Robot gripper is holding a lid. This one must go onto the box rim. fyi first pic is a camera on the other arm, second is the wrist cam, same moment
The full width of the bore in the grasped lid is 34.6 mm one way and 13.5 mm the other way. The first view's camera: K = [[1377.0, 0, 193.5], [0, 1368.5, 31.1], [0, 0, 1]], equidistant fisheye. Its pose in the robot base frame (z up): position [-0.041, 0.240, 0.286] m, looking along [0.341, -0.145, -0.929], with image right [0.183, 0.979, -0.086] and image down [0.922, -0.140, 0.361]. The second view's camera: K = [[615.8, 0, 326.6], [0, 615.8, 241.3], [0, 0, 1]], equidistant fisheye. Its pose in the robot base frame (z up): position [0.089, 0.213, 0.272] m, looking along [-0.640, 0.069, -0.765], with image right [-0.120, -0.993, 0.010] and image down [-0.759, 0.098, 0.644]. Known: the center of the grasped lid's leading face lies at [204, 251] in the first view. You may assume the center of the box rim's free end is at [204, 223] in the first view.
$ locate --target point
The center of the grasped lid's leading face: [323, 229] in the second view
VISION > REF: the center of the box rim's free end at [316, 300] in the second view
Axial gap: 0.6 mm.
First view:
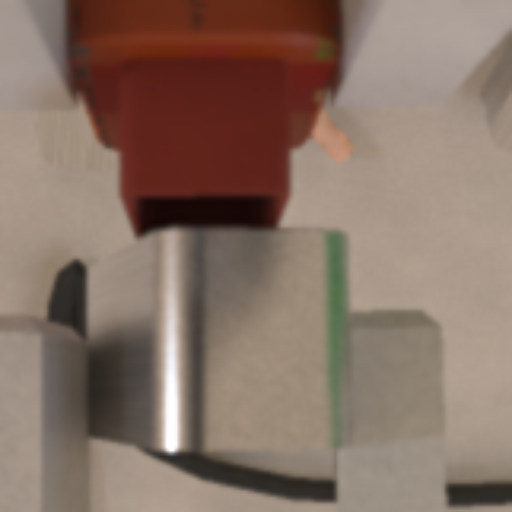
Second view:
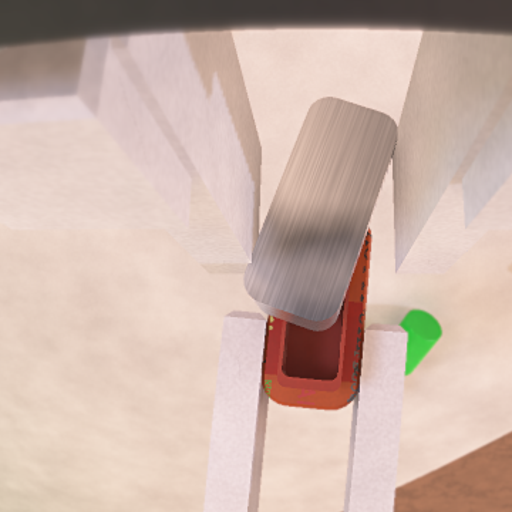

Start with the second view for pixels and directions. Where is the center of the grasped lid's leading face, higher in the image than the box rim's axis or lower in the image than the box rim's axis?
higher

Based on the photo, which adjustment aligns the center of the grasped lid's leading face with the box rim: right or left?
left

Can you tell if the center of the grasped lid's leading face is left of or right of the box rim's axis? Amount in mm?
right, 1.2 mm

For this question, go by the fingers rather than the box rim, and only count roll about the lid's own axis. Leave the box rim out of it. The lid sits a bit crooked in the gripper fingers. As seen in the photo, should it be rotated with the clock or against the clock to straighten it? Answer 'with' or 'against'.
against

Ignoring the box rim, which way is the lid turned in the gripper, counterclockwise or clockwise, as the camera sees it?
It's turned clockwise in the gripper.

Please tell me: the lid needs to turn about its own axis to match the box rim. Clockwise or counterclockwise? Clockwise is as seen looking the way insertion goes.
counterclockwise

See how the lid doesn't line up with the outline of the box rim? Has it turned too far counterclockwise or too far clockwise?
clockwise
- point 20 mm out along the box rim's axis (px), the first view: [206, 479]
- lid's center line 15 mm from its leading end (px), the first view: [204, 422]
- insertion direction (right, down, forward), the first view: [-0.01, -0.96, 0.27]
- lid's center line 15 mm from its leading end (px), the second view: [323, 205]
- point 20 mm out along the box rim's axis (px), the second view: [314, 282]
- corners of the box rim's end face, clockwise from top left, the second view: [294, 211], [355, 217], [340, 392], [275, 386]
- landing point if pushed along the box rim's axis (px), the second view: [323, 230]
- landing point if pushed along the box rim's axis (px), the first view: [204, 244]
